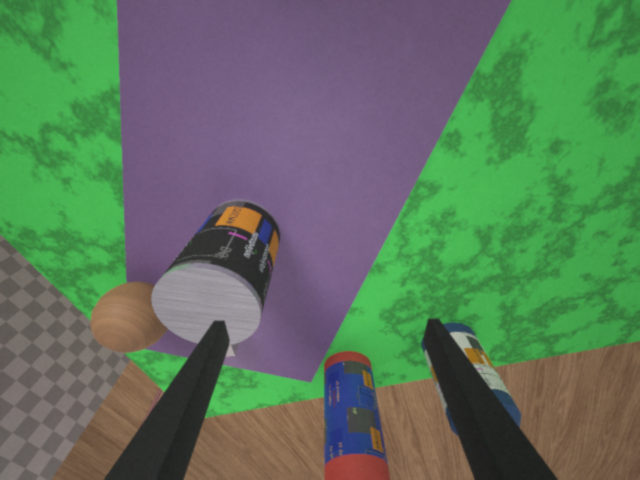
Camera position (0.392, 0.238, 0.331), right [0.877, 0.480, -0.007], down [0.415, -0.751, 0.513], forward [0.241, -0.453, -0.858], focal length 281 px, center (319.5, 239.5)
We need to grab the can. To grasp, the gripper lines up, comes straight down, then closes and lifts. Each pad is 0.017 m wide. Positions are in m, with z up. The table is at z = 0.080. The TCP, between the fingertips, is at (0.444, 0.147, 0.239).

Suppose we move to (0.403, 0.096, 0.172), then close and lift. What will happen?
A finger hits the can on the way in.

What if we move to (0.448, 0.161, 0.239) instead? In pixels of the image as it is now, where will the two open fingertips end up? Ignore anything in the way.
(245, 314) and (452, 312)

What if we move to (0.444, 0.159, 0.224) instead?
(242, 292) and (431, 290)

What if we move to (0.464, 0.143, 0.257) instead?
(255, 383) and (469, 381)

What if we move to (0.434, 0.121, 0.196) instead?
(218, 296) and (365, 295)
